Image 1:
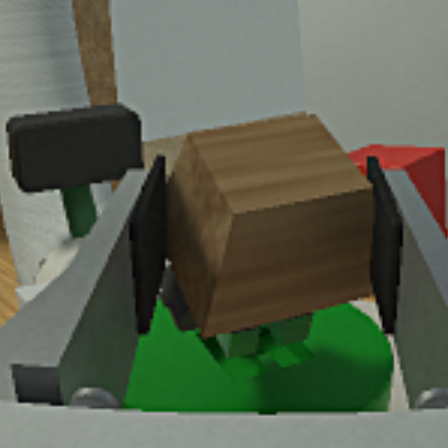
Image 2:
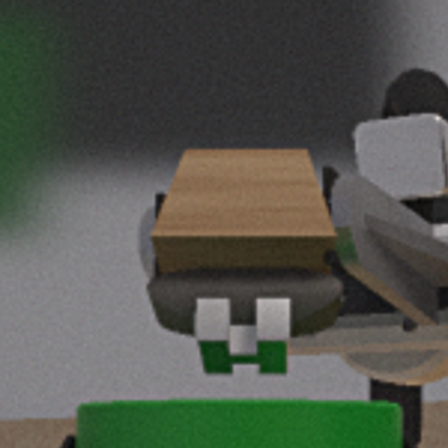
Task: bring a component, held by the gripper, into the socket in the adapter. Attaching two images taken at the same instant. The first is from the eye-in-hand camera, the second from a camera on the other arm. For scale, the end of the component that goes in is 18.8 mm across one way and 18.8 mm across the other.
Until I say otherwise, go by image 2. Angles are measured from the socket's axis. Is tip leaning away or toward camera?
toward

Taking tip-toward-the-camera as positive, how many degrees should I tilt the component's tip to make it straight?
-17 degrees

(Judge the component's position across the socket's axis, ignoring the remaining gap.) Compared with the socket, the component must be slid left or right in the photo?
Left

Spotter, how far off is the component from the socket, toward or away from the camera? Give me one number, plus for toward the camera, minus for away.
-4 mm

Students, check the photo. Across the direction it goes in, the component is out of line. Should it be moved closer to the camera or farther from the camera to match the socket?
Closer

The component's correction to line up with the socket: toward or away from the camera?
Toward
